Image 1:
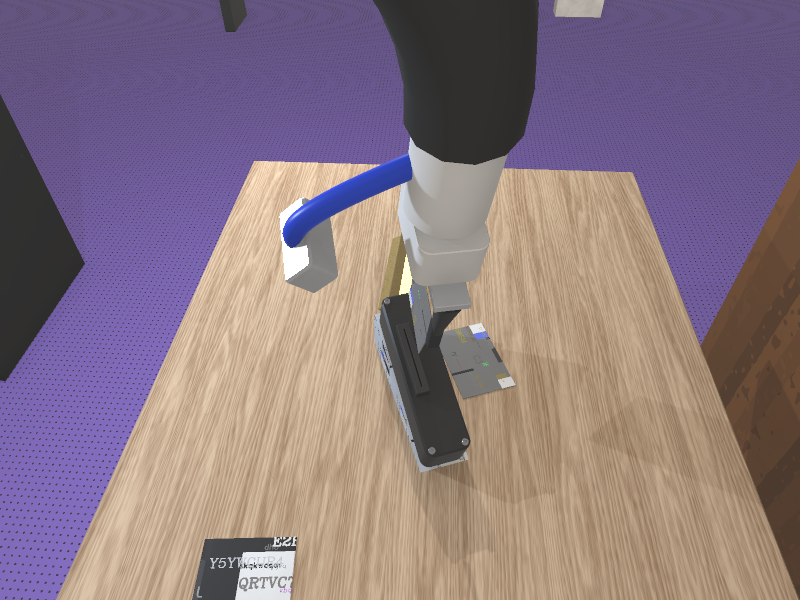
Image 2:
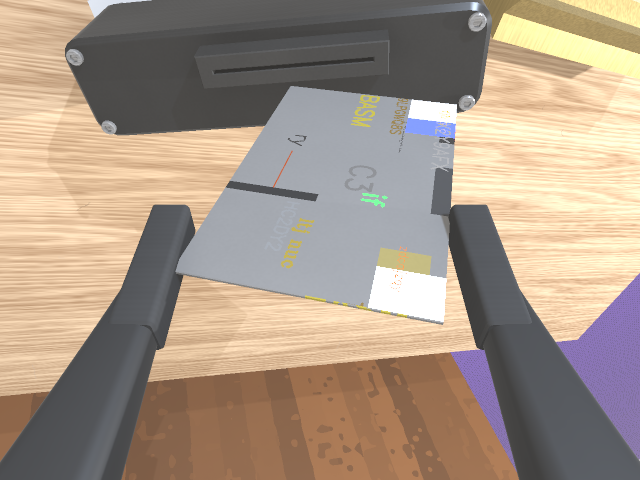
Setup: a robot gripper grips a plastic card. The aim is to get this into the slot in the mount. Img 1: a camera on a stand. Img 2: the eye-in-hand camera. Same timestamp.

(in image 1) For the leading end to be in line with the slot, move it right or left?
Right
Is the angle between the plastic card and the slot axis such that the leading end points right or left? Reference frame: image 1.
Left
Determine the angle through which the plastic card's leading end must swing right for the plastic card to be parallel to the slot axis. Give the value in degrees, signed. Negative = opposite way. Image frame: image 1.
3
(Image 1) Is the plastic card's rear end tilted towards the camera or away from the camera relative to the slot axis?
Towards
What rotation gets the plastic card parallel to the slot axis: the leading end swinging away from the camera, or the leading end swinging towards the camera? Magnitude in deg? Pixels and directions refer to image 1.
Towards, 10°
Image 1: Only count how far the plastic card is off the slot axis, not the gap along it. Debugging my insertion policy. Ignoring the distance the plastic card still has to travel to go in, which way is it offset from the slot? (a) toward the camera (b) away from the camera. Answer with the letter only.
b
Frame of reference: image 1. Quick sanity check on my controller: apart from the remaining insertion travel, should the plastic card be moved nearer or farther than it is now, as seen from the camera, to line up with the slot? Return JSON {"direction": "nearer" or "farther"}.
{"direction": "nearer"}
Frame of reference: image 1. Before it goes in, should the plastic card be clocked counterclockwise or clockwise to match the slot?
counterclockwise
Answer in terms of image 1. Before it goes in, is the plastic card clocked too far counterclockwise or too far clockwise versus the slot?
clockwise
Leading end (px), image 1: (413, 323)
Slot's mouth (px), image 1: (412, 357)
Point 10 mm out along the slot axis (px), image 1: (414, 352)
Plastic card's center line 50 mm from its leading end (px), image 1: (420, 306)
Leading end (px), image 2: (371, 96)
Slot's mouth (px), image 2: (291, 66)
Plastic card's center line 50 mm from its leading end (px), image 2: (339, 187)
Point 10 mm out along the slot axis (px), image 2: (288, 80)
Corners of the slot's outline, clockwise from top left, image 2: (215, 70), (370, 58), (370, 61), (216, 74)
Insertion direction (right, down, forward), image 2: [0.05, -0.71, 0.70]
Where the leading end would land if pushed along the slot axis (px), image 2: (370, 80)
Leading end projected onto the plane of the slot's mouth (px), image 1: (412, 328)
